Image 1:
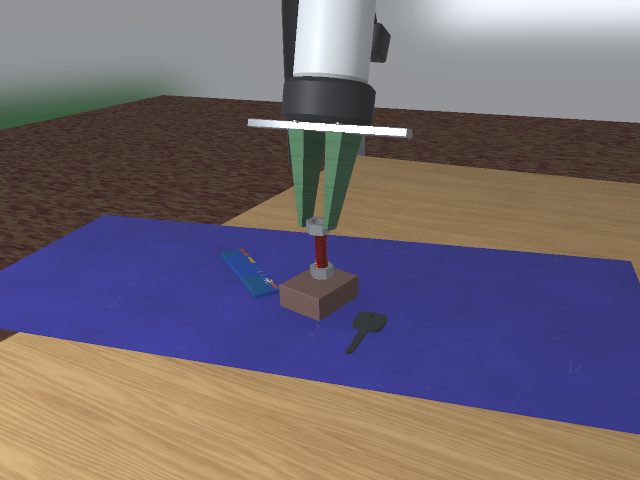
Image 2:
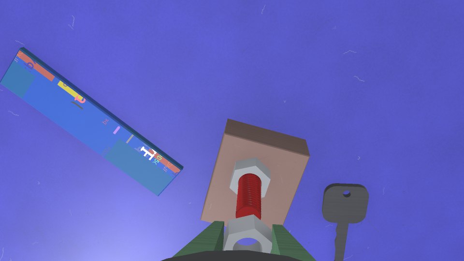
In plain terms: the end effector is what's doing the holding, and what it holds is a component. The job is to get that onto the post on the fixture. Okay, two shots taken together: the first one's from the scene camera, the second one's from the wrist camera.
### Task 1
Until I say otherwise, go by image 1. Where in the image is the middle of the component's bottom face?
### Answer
(317, 231)
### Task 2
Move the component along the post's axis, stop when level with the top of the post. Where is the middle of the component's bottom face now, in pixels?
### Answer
(318, 238)
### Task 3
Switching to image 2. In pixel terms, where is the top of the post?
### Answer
(248, 216)
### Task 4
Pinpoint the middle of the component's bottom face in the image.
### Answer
(246, 234)
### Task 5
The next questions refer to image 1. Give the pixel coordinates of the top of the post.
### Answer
(320, 236)
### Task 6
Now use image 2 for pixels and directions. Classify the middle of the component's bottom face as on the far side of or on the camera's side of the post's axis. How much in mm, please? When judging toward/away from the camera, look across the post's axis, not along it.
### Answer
4 mm to the far side
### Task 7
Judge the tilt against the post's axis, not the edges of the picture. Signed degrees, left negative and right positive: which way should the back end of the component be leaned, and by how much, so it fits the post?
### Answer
-4.2°
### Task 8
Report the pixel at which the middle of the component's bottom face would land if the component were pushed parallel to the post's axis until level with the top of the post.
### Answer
(247, 225)
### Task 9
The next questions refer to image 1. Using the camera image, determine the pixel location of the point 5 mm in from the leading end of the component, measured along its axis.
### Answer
(318, 225)
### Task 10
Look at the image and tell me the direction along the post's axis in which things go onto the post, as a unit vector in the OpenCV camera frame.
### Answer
[0.03, 0.92, 0.38]
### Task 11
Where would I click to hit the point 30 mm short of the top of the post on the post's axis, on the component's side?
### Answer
(319, 198)
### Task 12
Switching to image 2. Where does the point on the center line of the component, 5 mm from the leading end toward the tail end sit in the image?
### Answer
(247, 243)
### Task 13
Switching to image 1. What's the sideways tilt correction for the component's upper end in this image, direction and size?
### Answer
Left, 3.8°
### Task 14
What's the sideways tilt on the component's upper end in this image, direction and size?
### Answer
Right, 3.8°
